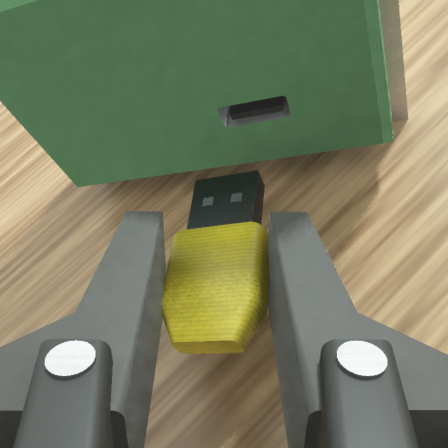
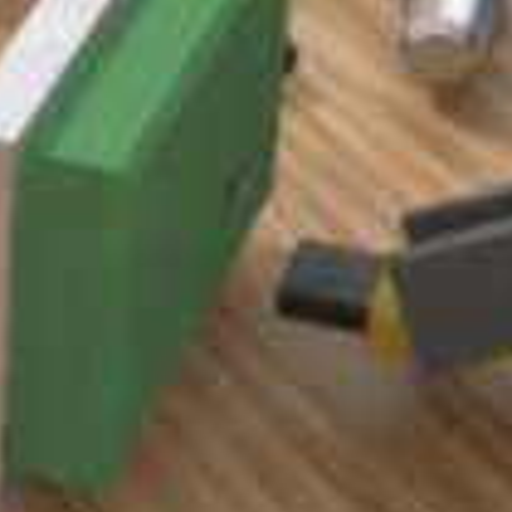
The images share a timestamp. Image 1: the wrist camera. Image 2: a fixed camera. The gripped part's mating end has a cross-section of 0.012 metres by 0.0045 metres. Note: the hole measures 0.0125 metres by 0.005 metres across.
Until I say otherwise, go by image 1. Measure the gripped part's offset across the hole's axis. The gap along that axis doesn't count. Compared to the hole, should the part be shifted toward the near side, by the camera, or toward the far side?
Toward the near side, 9 mm.
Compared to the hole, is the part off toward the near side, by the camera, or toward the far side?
Toward the far side, 9 mm.
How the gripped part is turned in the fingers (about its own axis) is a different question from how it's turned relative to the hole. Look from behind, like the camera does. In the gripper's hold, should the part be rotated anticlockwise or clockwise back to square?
It should be rotated clockwise by 21 degrees.
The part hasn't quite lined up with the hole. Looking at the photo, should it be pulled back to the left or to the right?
It should be pulled back to the right.
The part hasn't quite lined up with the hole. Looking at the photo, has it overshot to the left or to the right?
It has overshot to the left.
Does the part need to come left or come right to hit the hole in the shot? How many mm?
Right, 3 mm
